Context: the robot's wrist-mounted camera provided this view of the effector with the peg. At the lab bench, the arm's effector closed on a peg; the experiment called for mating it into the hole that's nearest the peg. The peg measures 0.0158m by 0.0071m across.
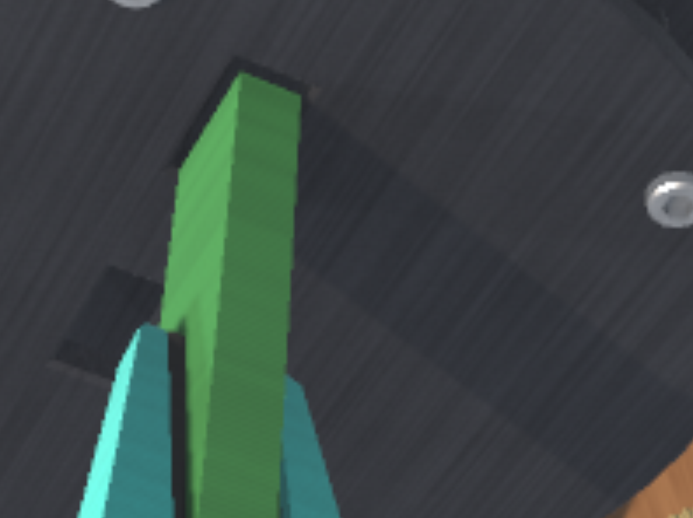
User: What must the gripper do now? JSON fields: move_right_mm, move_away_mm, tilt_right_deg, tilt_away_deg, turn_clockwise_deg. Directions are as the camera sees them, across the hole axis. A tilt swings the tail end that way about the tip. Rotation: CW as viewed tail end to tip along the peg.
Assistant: {"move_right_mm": 0.1, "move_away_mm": -0.2, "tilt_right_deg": 0, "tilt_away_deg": 0, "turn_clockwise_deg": 0}

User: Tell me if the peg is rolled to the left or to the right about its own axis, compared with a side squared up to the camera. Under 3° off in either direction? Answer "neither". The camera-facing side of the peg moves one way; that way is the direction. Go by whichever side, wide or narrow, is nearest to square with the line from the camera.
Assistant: right

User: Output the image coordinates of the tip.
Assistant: [239, 133]

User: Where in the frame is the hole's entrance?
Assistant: [240, 131]

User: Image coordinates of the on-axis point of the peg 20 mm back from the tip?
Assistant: [226, 267]

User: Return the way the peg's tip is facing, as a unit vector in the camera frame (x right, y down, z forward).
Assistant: [0.06, -0.54, 0.84]

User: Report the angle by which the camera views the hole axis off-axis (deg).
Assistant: 41

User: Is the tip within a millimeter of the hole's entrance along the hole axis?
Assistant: yes

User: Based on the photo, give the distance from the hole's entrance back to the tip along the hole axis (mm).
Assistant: 0

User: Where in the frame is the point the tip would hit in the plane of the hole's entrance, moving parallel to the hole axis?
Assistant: [239, 132]
